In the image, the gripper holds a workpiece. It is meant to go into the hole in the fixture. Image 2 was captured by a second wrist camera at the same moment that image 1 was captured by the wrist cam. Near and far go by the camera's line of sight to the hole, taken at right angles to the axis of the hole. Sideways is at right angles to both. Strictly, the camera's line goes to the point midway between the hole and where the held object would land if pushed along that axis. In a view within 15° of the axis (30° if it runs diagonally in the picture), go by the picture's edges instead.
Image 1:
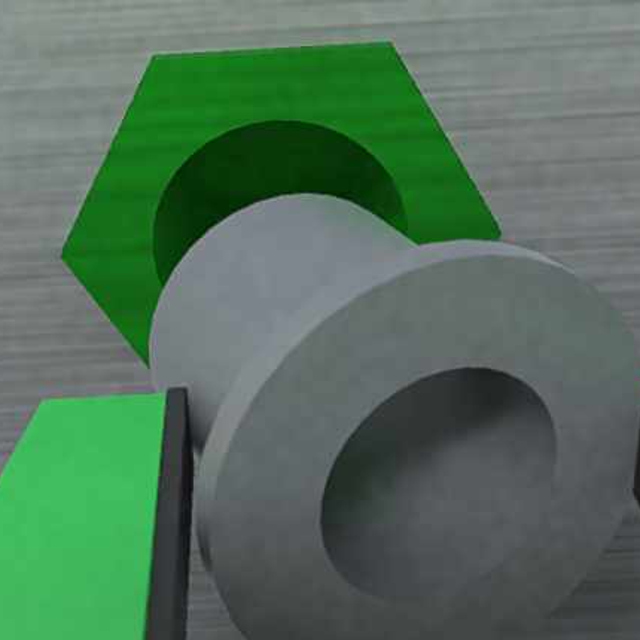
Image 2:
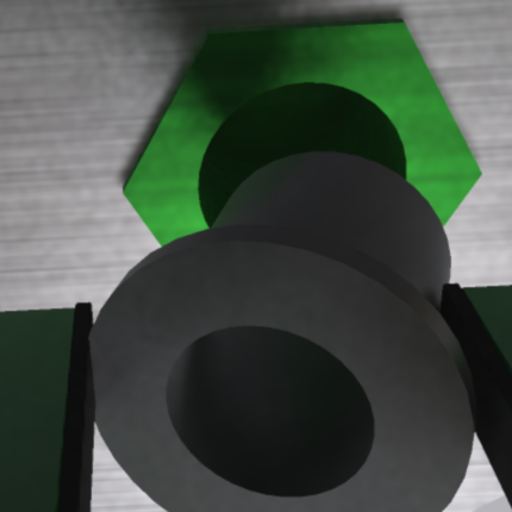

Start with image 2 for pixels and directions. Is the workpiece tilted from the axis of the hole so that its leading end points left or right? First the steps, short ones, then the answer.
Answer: Leading end at [329, 260]
10 mm back along its center line: [300, 333]
If it were straight, that would be at [354, 332]
The difference has a component of 51.9 px left
At about 15.23 px/mm, that's 51.9 / 15.23 = 3.4 mm
Its tail end leans asin(3.4 / 10) = 20° that way, so its leading end points right
Final answer: Right
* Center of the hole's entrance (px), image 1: [280, 245]
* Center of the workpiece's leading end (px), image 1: [287, 334]
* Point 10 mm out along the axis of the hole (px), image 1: [285, 308]
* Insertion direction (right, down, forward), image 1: [-0.01, -0.50, 0.86]
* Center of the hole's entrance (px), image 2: [302, 183]
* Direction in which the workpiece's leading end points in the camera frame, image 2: [0.34, -0.53, 0.78]
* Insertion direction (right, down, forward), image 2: [-0.02, -0.52, 0.85]
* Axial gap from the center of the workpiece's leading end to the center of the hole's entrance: 13.7 mm
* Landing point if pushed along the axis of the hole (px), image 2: [302, 184]
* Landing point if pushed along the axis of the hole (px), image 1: [280, 243]
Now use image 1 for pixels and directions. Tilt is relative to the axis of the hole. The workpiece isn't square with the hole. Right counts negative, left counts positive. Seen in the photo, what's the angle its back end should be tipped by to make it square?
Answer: 21°
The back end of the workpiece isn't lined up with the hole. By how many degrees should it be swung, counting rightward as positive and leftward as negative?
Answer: -21°
